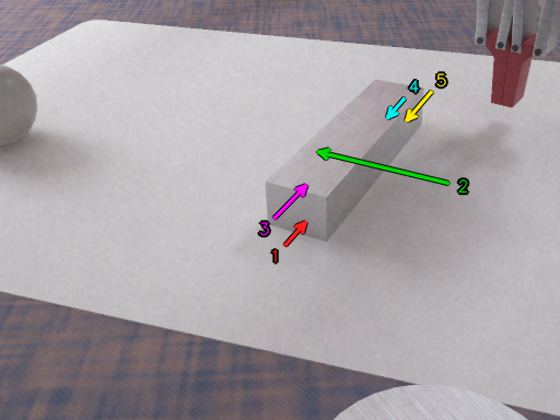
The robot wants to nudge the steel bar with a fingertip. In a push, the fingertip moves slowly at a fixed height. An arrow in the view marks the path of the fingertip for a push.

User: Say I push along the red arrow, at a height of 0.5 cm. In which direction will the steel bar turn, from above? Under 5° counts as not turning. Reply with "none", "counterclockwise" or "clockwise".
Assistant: none
